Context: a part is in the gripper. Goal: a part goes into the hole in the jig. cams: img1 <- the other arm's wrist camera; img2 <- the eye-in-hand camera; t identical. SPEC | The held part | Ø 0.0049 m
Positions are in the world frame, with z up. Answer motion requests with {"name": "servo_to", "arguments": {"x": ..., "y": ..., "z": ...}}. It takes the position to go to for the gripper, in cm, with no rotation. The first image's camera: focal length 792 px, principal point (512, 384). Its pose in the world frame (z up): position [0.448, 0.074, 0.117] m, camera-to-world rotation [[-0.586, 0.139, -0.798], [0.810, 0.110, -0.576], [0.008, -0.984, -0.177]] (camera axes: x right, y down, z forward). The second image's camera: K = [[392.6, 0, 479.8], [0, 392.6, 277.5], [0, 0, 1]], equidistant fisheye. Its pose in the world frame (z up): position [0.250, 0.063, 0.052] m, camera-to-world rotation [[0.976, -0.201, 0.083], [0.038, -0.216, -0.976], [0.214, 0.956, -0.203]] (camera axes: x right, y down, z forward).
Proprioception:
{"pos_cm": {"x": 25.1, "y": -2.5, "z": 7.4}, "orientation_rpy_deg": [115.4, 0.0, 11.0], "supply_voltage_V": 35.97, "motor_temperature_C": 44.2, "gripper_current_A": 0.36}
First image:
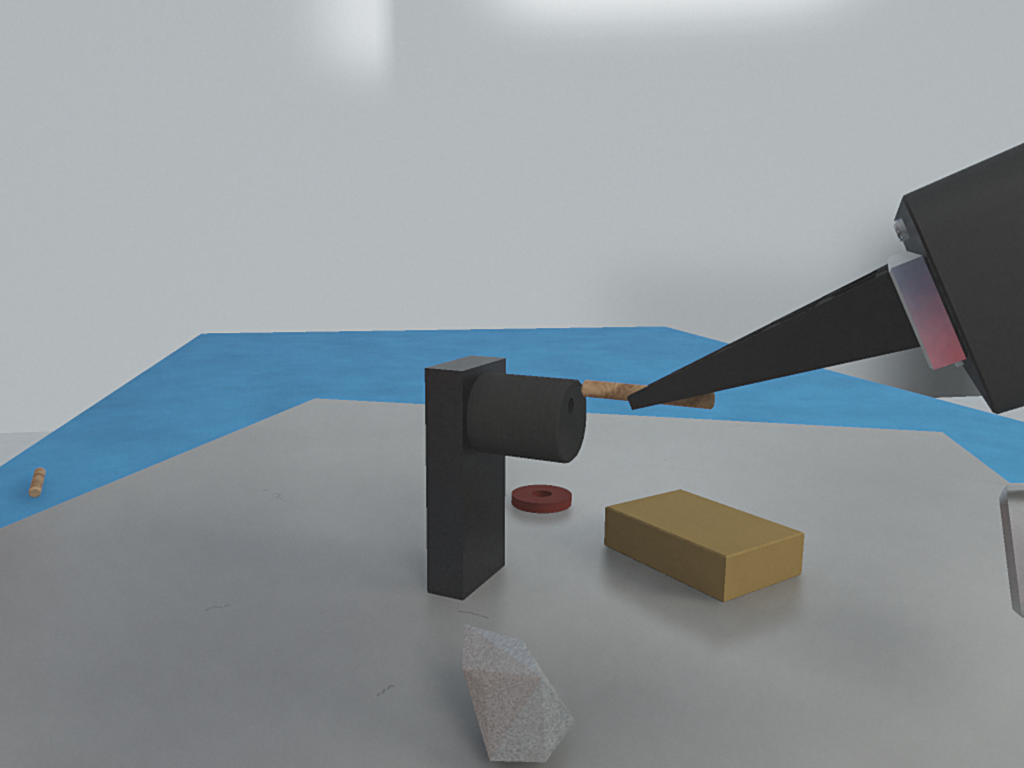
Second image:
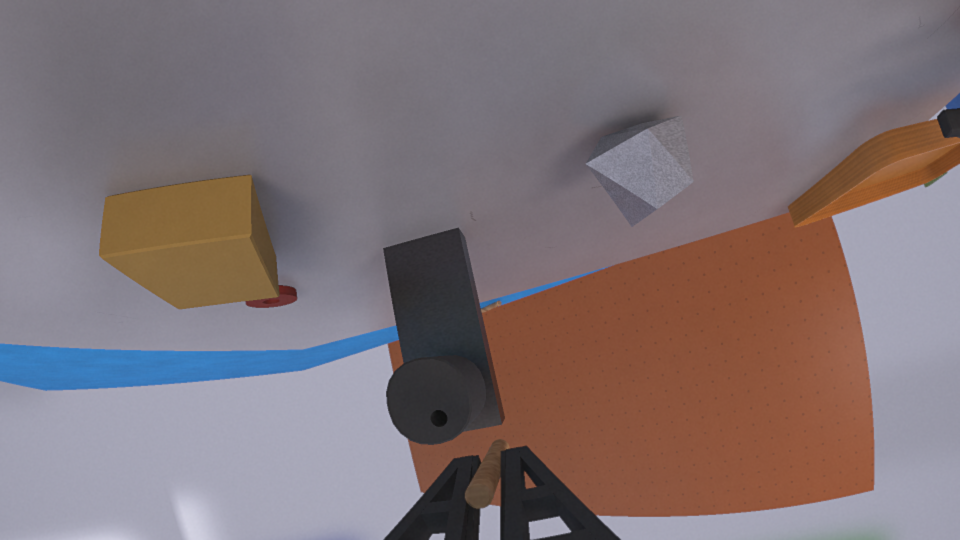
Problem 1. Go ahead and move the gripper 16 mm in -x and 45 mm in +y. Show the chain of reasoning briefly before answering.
Now at {"x": 25.1, "y": -2.5, "z": 7.4}
Move by {"x": -1.6, "y": 4.5, "z": 0.0}
x: 25.1 - 1.6 = 23.5
y: -2.5 + 4.5 = 2.0
z: 7.4 + 0.0 = 7.4
Answer: {"name": "servo_to", "arguments": {"x": 23.5, "y": 2.0, "z": 7.4}}
